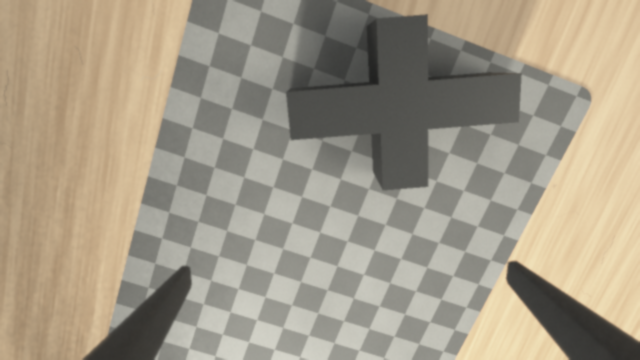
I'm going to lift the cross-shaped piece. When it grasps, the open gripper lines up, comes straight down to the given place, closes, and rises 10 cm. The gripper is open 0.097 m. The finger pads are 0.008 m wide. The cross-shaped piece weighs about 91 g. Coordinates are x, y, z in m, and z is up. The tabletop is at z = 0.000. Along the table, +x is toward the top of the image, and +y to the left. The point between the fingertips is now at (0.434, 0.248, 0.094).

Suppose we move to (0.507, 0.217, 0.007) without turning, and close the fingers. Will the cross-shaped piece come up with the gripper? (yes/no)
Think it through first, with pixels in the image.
Open fingertips: (299, 41) and (506, 39)
Their height above the table: 0.007 m
Way in: clear.
The fingers overlap it by 0.025 m from their tips.
Width at the pads: 0.020 m
Once gripped, the pads press on it head-on.
Weight: about 91 g
Center of mass: (396, 104), 0.028 m horizontally from the middle of where it's gripped
The pads can hold that.
Answer: yes
